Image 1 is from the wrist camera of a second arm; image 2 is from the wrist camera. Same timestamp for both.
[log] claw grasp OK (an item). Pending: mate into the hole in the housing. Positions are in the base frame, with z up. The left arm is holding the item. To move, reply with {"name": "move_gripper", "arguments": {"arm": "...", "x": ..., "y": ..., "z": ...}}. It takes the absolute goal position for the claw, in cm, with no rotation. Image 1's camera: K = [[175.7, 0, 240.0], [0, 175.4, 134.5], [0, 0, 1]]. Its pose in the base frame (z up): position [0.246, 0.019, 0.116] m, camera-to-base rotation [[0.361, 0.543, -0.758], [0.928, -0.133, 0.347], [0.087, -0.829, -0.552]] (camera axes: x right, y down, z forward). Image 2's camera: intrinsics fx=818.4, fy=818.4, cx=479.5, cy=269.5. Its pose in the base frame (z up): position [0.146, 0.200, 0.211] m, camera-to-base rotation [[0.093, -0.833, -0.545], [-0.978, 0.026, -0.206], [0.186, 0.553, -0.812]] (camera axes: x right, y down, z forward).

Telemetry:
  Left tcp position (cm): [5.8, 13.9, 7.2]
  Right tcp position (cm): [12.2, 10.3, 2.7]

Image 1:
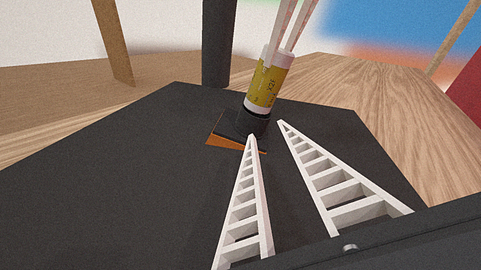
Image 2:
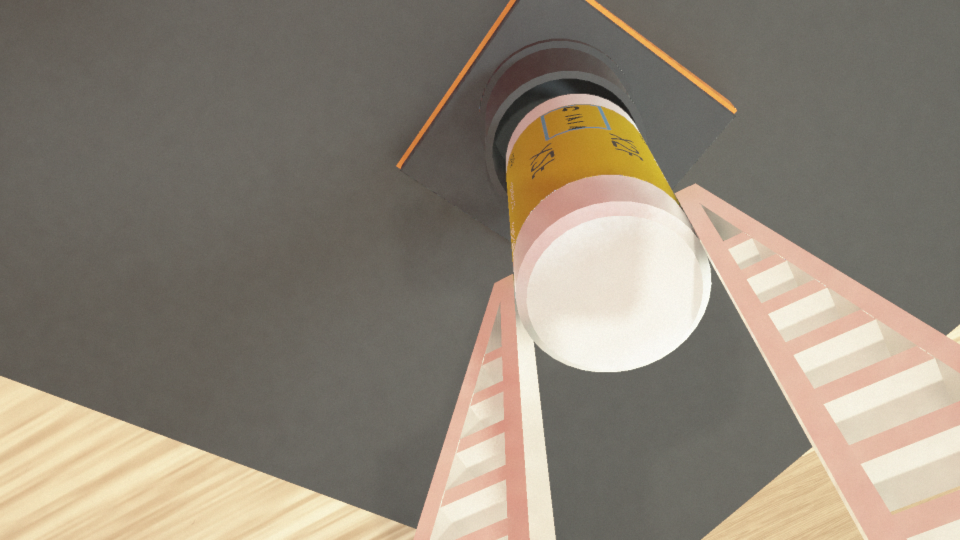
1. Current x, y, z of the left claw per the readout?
[5.8, 13.9, 7.2]
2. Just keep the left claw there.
{"name": "move_gripper", "arguments": {"arm": "left", "x": 5.8, "y": 13.9, "z": 7.2}}
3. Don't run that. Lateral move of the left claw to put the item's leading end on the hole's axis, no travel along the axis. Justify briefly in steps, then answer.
Now at [5.8, 13.9, 7.2]
Move by [0.1, 0.2, -0.1]
x: 5.8 + 0.1 = 5.9
y: 13.9 + 0.2 = 14.1
z: 7.2 - 0.1 = 7.1
Answer: {"name": "move_gripper", "arguments": {"arm": "left", "x": 5.9, "y": 14.1, "z": 7.1}}
